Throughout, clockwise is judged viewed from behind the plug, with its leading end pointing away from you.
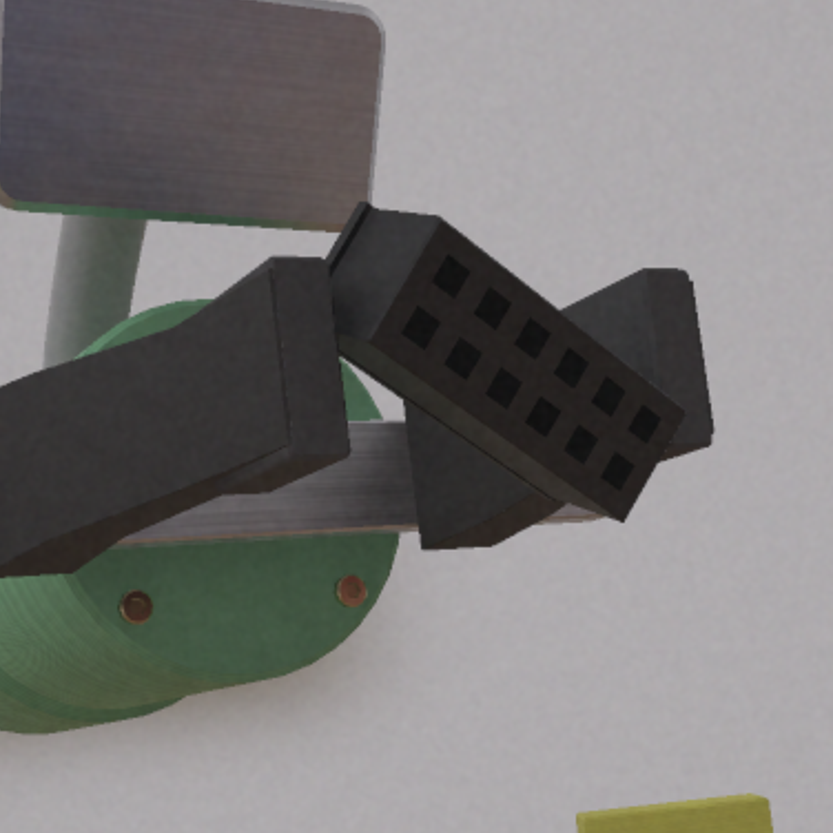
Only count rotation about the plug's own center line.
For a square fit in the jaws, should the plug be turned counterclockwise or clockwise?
Clockwise
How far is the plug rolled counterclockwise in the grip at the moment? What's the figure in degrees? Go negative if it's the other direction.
31
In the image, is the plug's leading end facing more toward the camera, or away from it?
Toward
